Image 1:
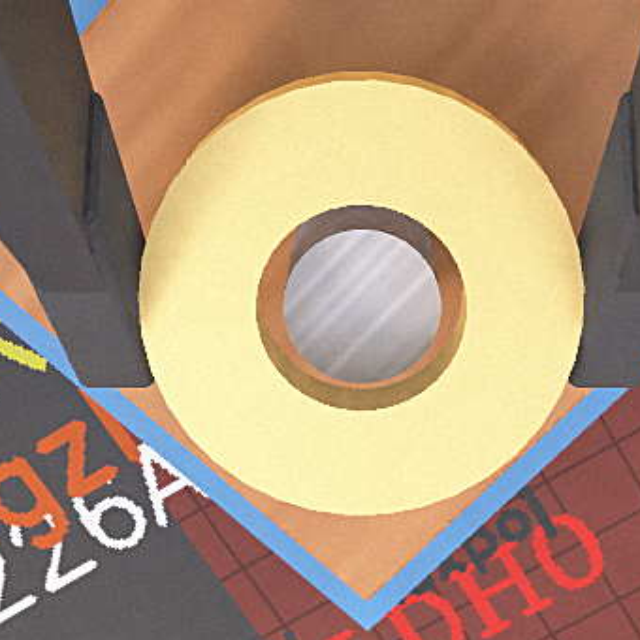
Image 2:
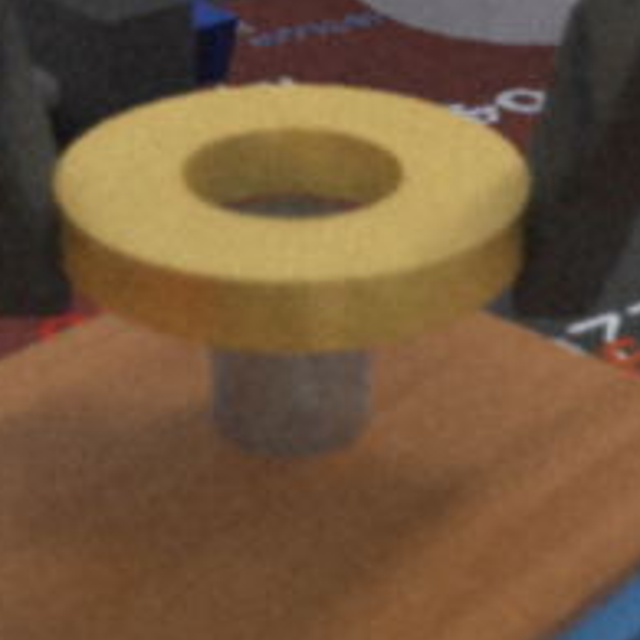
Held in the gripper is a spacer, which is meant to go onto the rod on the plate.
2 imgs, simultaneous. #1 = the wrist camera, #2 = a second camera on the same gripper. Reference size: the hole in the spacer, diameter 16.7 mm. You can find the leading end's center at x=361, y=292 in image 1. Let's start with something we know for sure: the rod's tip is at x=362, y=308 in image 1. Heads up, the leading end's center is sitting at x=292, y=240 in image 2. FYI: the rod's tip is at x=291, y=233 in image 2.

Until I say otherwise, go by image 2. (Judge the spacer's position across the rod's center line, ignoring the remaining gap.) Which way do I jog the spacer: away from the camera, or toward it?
away
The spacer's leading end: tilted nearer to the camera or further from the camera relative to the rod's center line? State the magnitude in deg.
0 deg
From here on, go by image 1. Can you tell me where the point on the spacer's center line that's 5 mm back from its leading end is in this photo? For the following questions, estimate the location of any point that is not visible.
x=361, y=308
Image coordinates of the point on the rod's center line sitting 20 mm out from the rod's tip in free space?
x=362, y=385
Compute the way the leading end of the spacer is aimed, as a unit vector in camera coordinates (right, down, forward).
[0.00, -0.41, 0.91]
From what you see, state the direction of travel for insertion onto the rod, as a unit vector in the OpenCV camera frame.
[0.00, -0.41, 0.91]
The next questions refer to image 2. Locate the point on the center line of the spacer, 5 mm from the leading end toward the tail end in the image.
x=292, y=179
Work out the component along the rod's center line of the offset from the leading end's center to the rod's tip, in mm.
0.2 mm
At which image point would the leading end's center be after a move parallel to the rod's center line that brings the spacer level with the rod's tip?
x=292, y=241
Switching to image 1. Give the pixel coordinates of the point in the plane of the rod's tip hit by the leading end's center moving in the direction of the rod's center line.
x=361, y=291
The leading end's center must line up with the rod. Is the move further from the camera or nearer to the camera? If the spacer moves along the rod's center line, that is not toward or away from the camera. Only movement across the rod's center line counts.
further
